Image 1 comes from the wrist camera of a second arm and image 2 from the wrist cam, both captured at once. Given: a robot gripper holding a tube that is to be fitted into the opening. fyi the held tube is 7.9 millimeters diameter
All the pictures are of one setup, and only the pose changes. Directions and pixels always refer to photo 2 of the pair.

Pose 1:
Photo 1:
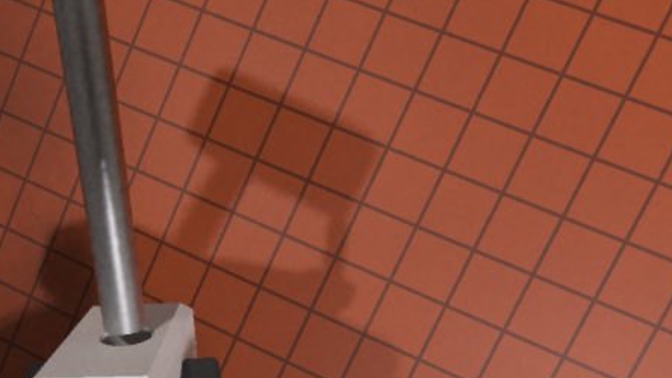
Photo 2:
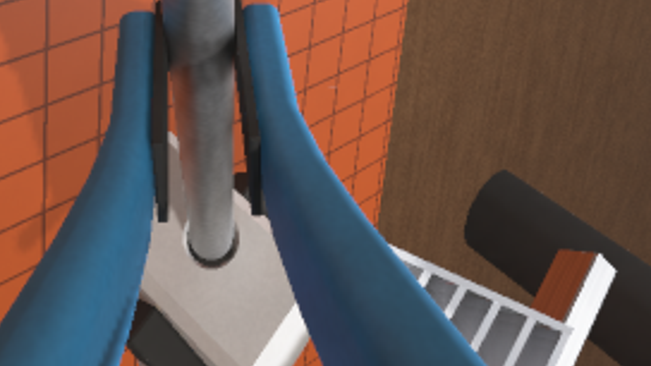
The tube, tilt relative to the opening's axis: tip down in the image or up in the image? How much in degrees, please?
0°
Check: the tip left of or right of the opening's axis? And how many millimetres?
0.0 mm
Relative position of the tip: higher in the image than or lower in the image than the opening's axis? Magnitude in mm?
Lower, 0.1 mm
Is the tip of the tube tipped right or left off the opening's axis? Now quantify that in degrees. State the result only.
0°
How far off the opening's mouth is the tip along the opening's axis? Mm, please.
1.7 mm

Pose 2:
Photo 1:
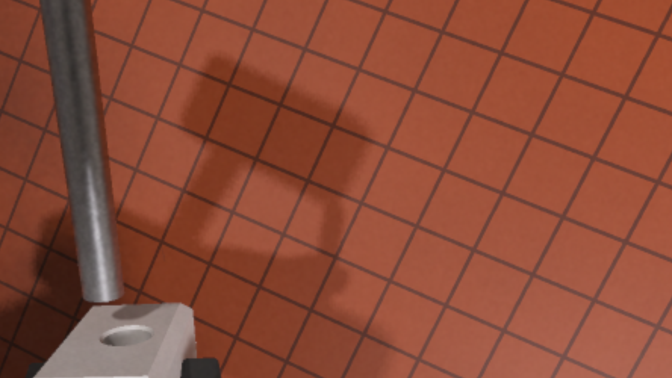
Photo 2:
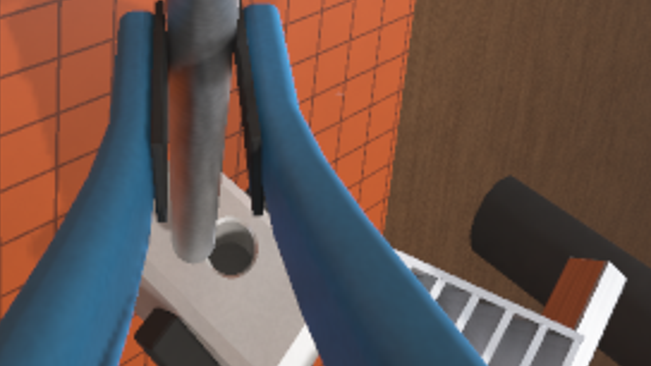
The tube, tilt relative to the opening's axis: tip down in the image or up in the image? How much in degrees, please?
0°
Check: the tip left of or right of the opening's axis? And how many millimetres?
Left, 6.8 mm
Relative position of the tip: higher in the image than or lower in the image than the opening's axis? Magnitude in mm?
Lower, 0.5 mm
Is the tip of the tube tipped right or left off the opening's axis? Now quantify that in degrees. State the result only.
Left, 3°
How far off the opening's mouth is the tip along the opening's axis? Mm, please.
6.6 mm

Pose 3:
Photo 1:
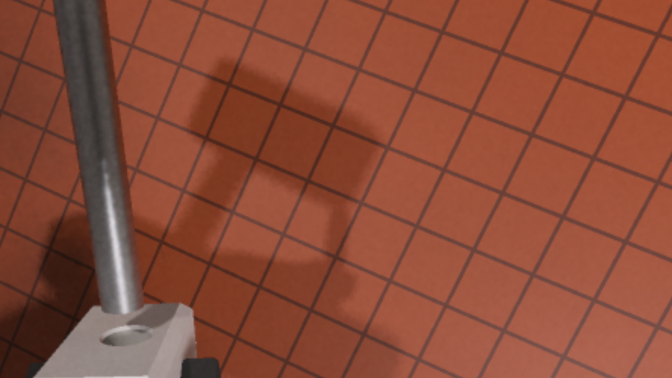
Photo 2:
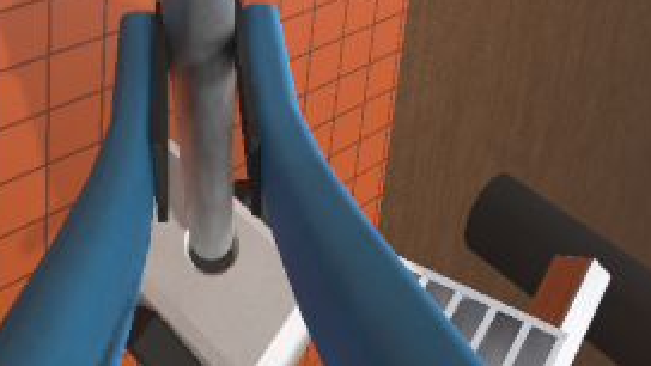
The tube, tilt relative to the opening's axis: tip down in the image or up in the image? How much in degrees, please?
0°
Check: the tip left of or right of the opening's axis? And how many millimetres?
0.0 mm
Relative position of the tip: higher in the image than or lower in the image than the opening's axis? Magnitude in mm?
0.0 mm
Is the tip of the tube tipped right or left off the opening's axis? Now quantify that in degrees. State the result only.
0°
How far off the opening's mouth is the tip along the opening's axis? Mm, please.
5.7 mm

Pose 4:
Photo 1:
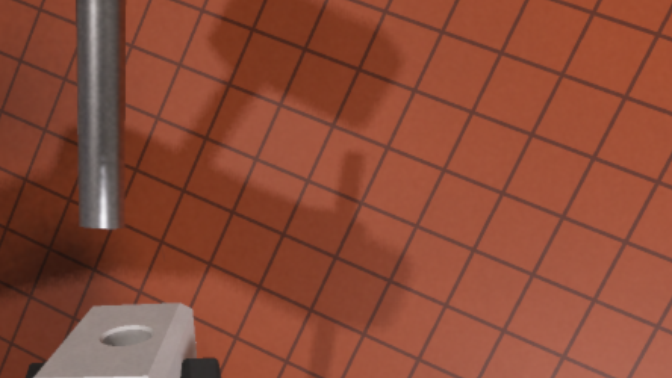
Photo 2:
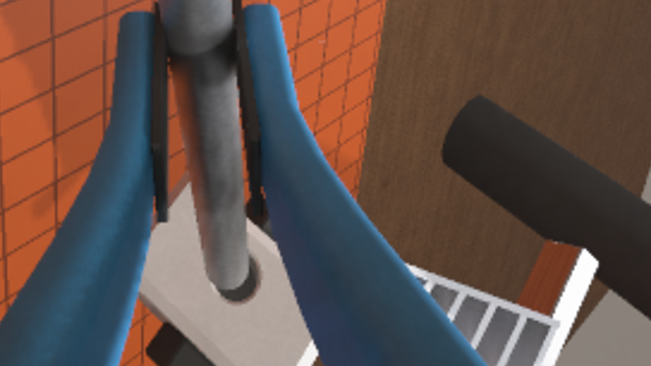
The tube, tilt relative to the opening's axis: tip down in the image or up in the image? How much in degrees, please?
Down, 10°
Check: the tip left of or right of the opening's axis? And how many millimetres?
Left, 1.9 mm
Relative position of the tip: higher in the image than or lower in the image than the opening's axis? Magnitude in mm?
Lower, 1.0 mm
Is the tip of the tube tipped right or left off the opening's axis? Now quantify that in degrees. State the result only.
Right, 3°
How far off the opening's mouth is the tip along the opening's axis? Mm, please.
20.5 mm
